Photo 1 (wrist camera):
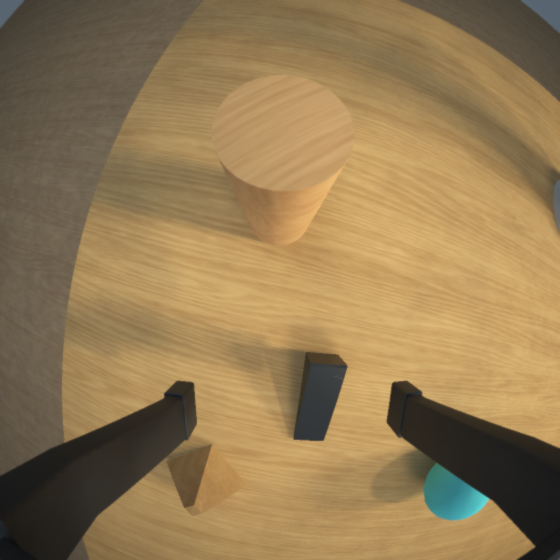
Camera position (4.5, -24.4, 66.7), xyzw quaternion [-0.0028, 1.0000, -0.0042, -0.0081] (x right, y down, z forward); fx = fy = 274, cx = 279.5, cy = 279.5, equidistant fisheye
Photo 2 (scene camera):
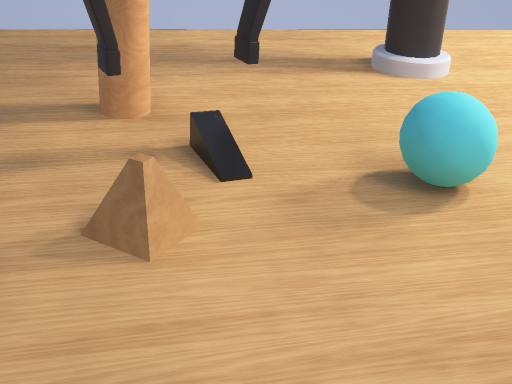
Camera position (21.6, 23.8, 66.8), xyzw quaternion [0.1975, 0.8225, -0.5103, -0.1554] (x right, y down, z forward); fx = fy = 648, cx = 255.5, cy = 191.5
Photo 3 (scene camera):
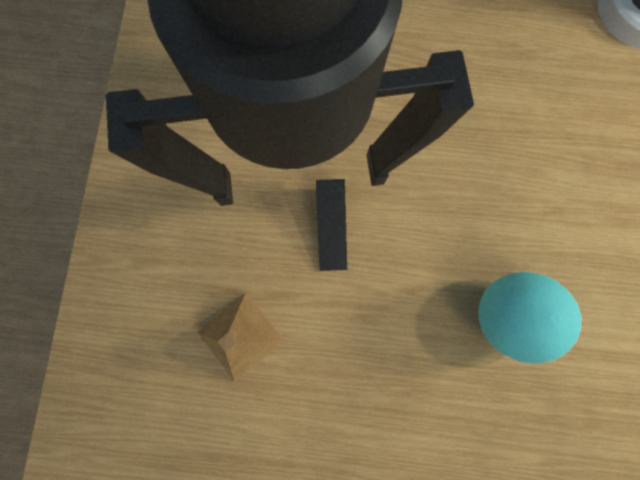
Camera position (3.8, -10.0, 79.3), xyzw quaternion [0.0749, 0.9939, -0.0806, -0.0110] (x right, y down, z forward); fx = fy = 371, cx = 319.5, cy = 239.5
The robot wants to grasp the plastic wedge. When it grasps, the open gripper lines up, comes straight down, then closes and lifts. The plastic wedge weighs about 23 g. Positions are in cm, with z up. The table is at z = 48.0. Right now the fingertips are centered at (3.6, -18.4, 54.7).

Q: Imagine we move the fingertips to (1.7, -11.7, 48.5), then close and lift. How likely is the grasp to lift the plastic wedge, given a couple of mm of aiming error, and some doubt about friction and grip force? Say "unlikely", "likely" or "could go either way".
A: could go either way
